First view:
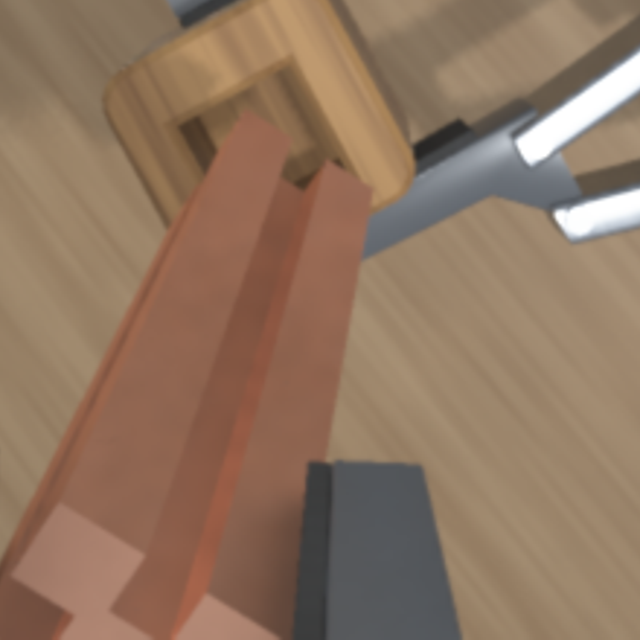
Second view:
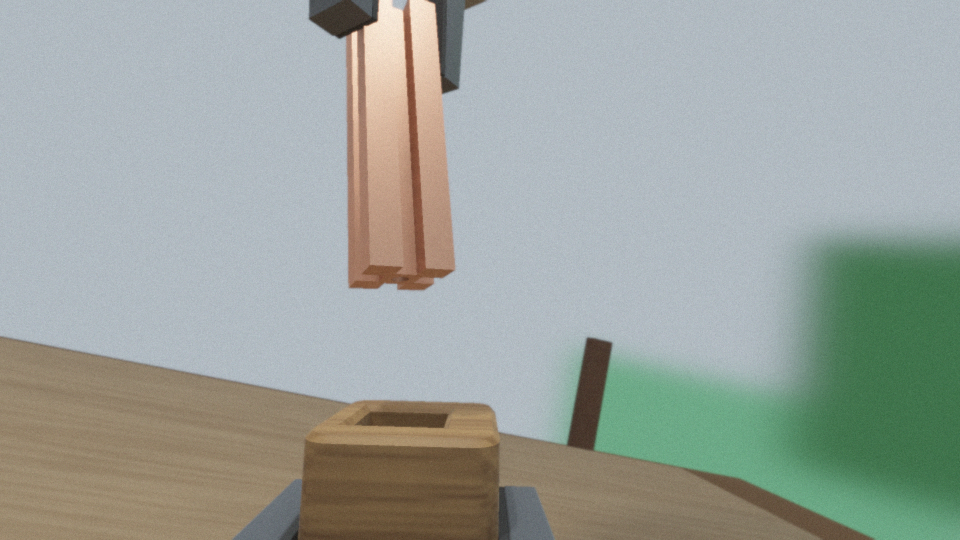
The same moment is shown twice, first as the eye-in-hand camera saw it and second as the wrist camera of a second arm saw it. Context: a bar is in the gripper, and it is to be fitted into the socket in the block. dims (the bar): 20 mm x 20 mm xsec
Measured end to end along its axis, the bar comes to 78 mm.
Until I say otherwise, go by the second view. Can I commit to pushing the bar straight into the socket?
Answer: No. Swing the bar's back end 5 degrees right and 10 degrees to the near side, pivoting on its tip. Twist it 29 degrees clockwise, as seen from its back end. Shift the bar 2.1 mm right and 2.9 mm to the far side. Then guide it straight in.

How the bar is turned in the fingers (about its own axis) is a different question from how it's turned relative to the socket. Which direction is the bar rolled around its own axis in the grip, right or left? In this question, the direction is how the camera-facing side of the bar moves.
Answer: left

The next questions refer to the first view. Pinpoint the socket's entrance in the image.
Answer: [263, 153]

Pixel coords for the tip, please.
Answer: [270, 207]

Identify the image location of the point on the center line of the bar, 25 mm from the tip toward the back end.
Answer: [237, 304]

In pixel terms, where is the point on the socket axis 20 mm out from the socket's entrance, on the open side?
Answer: [252, 185]

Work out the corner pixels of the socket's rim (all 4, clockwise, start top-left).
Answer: [175, 128], [288, 66], [350, 179], [237, 241]

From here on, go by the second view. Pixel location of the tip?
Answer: [400, 279]

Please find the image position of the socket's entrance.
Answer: [402, 414]

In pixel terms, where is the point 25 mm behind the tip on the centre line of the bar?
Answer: [396, 184]

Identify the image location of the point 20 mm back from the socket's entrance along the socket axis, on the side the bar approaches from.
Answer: [406, 330]

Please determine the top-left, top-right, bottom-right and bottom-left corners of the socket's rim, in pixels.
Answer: [347, 423], [370, 405], [448, 407], [442, 426]

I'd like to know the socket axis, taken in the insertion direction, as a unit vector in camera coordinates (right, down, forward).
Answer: [-0.03, 0.99, -0.12]

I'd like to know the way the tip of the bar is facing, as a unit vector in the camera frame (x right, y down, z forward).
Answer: [0.09, 0.96, -0.28]

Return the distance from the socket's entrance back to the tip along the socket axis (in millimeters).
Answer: 32.1 mm

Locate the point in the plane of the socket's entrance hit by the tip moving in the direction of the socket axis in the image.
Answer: [393, 417]

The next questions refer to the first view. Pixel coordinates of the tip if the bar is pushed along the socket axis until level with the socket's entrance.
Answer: [285, 152]
